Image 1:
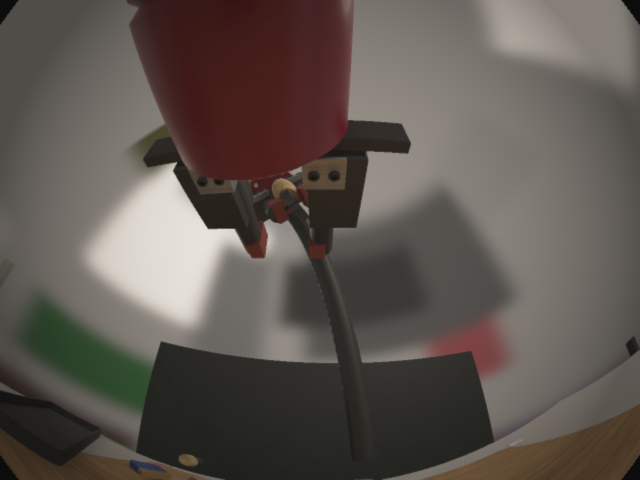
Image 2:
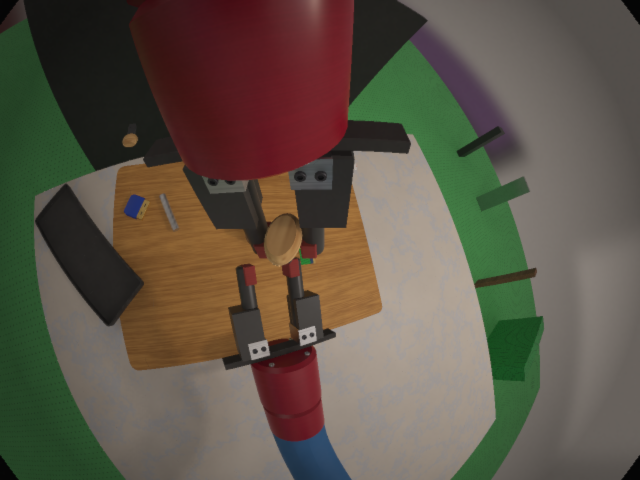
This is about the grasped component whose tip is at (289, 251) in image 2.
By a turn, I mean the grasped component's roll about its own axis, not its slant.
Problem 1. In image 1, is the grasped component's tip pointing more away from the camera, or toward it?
Toward

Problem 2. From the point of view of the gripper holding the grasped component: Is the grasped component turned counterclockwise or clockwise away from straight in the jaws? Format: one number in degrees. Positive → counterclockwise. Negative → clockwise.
-16

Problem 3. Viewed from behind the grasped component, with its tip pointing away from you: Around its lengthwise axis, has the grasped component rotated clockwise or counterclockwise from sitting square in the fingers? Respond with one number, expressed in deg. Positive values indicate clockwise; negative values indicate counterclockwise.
16

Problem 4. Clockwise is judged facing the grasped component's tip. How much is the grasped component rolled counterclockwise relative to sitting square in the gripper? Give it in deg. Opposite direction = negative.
16

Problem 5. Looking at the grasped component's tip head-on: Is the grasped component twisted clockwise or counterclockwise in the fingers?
Counterclockwise
